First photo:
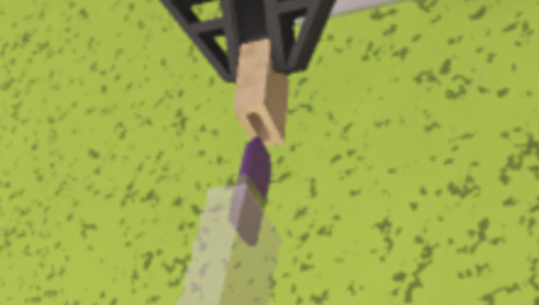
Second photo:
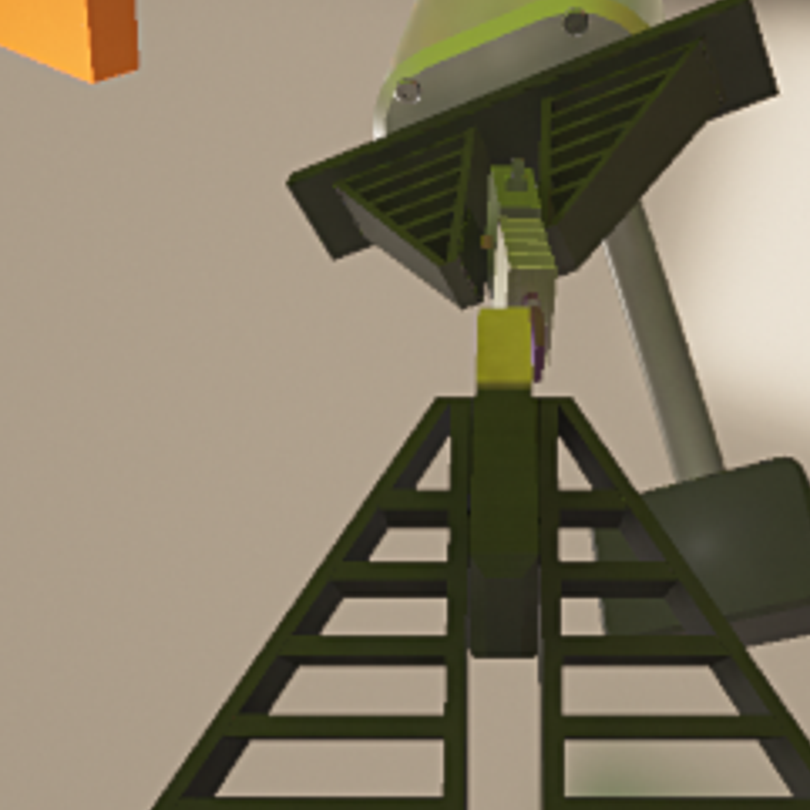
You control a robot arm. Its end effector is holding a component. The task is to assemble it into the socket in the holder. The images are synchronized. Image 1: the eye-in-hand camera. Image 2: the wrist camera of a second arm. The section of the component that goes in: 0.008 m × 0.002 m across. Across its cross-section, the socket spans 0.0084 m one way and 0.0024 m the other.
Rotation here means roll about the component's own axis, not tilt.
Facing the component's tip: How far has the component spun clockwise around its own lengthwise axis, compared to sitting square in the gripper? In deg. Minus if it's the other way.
27
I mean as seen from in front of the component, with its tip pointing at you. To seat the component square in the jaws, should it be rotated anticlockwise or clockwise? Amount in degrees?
anticlockwise, 27°
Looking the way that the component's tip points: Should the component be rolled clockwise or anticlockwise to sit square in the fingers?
clockwise
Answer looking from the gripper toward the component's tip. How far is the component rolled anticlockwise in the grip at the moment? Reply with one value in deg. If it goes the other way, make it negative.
27
